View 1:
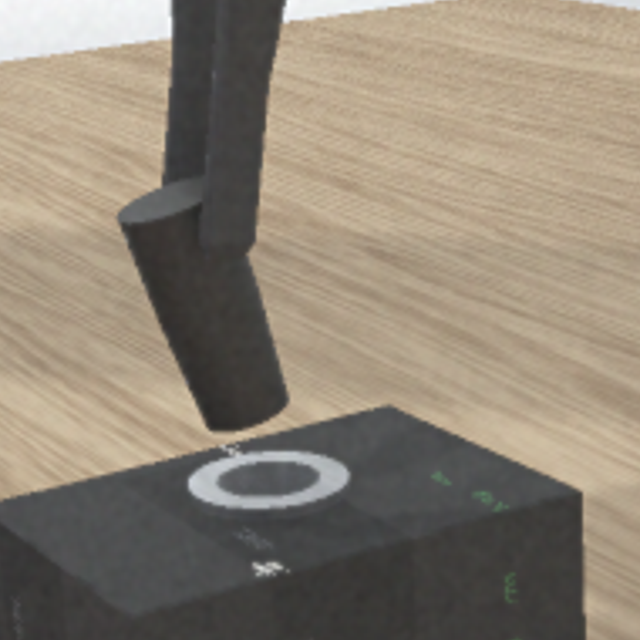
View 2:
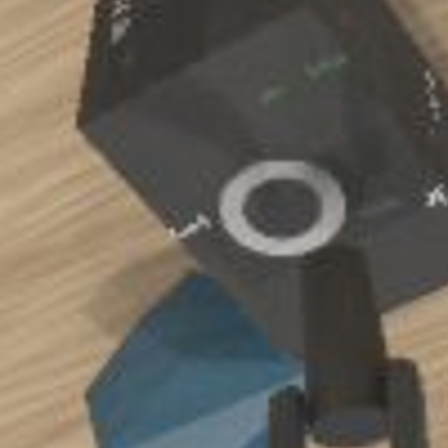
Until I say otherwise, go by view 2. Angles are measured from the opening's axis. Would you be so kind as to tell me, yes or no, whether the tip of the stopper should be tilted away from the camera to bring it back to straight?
Yes
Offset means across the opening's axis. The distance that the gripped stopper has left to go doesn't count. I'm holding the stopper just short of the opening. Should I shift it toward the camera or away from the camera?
I should shift it toward the camera.
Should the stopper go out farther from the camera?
No
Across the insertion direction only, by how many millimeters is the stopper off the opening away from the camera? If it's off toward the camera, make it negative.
+1.6 mm
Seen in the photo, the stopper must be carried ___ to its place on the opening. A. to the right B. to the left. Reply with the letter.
B
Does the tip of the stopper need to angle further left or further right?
Further right
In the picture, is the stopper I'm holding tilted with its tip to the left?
Yes
